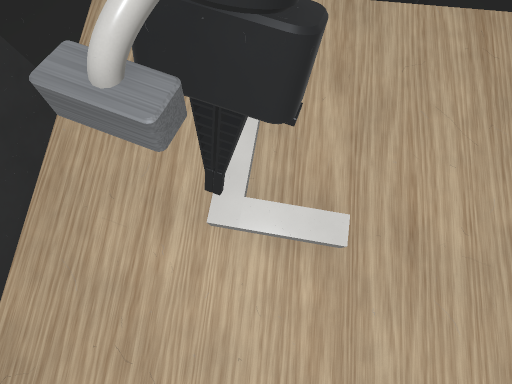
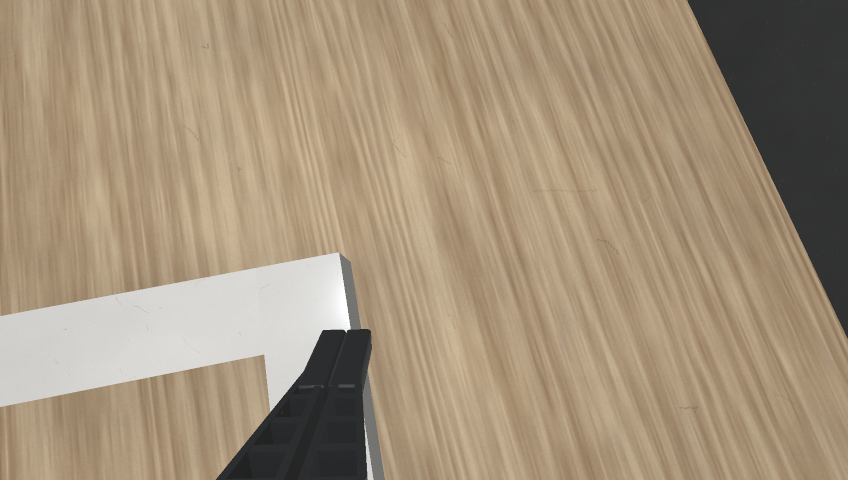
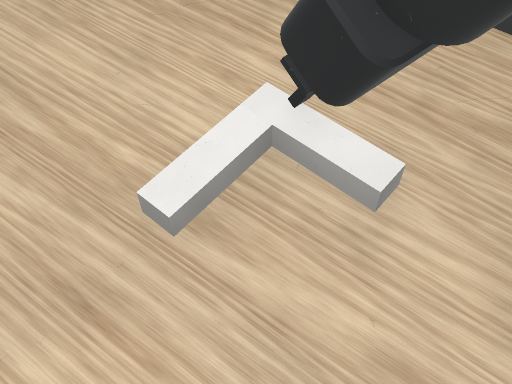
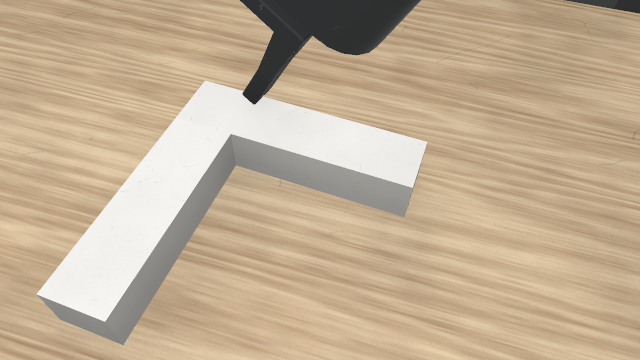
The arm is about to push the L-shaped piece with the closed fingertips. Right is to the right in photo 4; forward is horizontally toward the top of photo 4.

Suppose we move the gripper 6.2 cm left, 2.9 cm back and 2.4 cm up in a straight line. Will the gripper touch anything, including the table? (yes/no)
no
